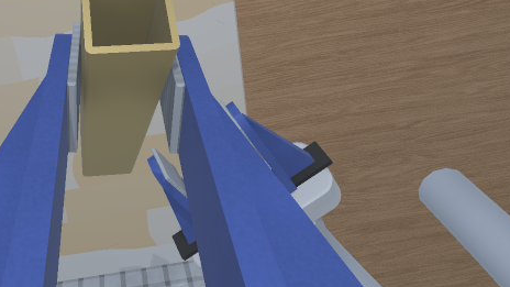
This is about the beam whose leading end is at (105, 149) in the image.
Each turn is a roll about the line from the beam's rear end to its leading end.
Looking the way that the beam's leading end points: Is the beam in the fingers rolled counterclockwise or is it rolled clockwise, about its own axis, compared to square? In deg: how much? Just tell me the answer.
5 degrees counterclockwise

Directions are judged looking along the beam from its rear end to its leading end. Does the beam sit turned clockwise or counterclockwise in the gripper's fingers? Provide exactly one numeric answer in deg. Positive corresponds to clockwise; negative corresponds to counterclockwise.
-5

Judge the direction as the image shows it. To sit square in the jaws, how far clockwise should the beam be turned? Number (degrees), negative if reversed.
5
